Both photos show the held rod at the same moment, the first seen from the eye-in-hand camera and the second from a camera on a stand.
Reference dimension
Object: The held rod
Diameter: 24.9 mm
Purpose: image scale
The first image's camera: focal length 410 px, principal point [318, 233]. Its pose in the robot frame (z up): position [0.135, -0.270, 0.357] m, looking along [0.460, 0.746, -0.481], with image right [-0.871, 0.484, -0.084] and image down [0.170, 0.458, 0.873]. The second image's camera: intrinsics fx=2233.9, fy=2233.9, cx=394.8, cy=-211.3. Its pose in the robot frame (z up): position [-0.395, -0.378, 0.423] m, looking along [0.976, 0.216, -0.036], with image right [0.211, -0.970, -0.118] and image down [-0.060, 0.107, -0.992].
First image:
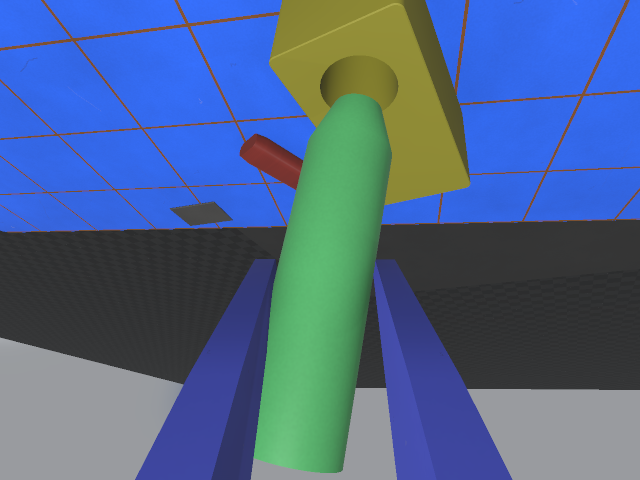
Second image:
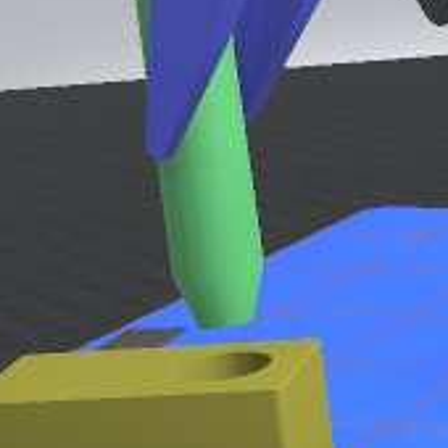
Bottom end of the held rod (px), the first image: [357, 110]
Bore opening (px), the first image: [358, 88]
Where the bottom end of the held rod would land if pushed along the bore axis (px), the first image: [359, 83]
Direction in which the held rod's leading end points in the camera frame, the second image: [0.15, 0.98, -0.15]
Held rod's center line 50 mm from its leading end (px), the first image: [326, 265]
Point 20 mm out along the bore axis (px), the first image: [356, 135]
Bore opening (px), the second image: [225, 366]
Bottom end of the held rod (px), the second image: [225, 324]
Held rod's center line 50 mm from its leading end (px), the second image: [200, 139]
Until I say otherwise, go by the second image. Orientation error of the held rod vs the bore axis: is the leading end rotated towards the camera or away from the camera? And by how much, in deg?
Towards, 11°
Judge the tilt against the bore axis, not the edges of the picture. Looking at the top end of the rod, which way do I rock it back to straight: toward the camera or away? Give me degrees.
Toward the camera, 11°
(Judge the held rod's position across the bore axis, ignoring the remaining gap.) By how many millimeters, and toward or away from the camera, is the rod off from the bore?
1.5 mm toward the camera.
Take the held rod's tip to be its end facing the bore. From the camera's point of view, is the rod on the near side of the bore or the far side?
The near side.
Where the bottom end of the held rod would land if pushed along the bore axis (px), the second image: [231, 366]
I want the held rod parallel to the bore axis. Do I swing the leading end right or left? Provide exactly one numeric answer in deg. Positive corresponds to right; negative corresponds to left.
-1
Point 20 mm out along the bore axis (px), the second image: [216, 293]
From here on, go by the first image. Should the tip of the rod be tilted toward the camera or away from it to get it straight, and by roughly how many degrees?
Away from the camera, 8°
